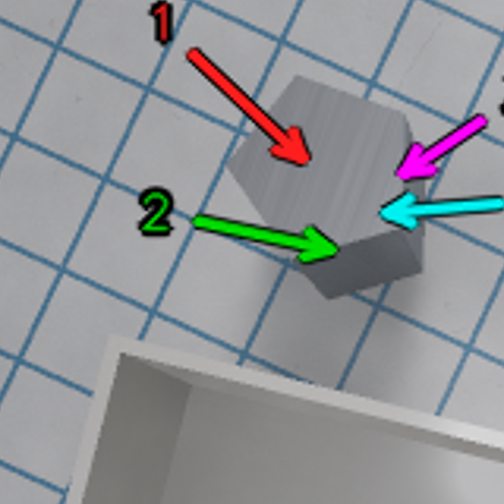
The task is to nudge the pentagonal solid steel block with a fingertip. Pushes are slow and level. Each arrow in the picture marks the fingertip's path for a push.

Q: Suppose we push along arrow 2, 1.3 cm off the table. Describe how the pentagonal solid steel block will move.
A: It slides, and turns counterclockwise by about 20° (seen from above).
